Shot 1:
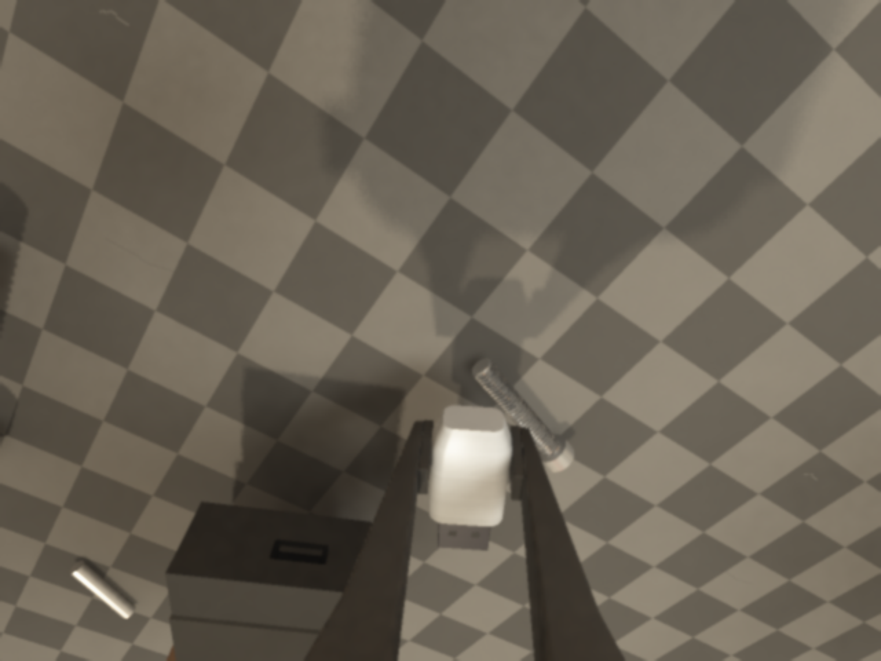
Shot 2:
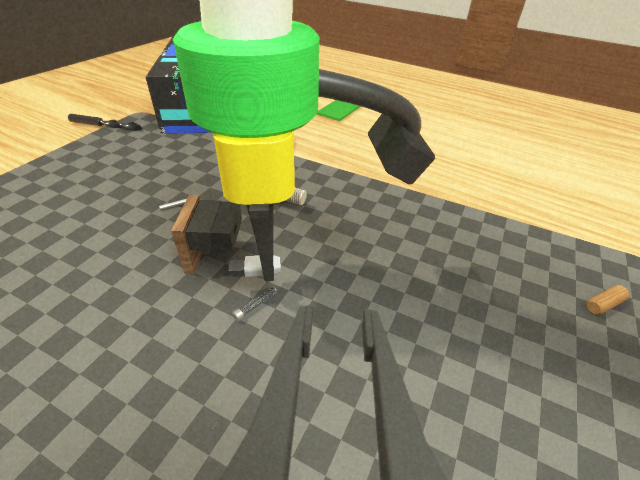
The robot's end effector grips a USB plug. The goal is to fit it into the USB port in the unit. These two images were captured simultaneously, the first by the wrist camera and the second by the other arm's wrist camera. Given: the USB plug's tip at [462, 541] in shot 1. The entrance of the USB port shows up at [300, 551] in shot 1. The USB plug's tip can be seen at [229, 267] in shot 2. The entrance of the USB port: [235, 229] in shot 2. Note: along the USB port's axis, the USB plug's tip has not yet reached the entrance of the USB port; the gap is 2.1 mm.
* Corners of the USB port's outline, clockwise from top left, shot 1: [275, 538], [330, 545], [325, 565], [268, 558]
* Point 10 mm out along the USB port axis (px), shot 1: [301, 522]
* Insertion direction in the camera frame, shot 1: [-0.17, 0.84, 0.51]
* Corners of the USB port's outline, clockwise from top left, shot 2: [236, 222], [236, 226], [233, 236], [233, 232]
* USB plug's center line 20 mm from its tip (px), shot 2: [255, 266]
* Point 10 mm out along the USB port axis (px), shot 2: [247, 230]
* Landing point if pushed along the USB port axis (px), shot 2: [226, 267]
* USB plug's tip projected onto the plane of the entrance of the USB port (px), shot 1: [461, 547]

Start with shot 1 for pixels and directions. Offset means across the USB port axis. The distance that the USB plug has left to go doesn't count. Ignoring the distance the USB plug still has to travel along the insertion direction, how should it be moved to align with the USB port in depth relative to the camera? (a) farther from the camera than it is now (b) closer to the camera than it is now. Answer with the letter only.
b

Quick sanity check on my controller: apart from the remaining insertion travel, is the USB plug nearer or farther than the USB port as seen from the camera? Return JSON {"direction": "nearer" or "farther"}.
{"direction": "farther"}

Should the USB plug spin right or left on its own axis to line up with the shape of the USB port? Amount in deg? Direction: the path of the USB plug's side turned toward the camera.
2.3° right

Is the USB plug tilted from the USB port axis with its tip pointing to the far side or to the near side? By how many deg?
0.8° to the far side

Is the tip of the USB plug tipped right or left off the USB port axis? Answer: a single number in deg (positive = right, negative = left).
7.3
